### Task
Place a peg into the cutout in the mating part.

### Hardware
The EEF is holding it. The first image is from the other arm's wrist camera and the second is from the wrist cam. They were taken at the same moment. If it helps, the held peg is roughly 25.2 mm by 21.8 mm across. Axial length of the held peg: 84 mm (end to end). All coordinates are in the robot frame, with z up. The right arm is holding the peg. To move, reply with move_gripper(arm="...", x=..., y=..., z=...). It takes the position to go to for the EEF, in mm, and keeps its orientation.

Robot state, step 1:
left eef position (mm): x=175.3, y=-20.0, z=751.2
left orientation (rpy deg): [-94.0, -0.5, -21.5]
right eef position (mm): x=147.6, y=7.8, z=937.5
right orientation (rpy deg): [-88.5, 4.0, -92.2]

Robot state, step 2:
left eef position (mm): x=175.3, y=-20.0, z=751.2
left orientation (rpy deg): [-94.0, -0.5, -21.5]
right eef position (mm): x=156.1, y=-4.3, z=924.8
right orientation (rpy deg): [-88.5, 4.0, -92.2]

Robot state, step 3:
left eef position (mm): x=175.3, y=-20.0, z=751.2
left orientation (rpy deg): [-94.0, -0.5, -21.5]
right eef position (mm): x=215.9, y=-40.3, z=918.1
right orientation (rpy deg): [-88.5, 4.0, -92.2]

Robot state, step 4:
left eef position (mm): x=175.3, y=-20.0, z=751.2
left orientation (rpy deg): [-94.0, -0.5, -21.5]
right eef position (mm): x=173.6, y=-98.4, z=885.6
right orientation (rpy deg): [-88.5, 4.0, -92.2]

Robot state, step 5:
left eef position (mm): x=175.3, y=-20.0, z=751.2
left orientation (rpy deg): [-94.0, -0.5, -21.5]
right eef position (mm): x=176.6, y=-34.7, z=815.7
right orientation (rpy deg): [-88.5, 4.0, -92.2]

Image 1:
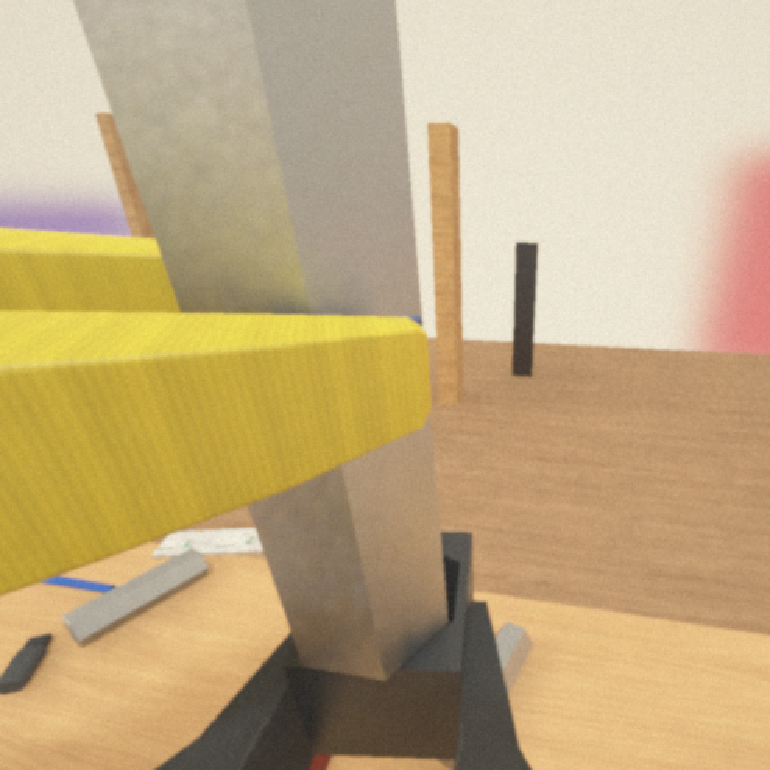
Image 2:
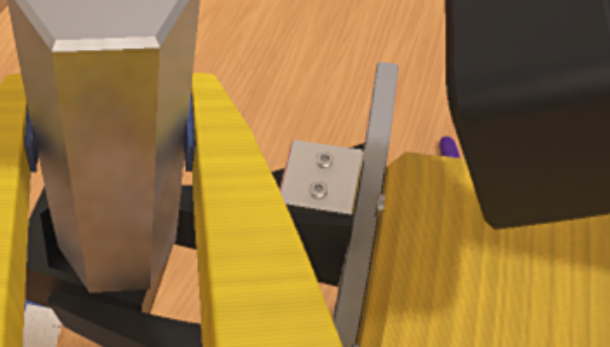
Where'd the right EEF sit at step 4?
x=173.6, y=-98.4, z=885.6
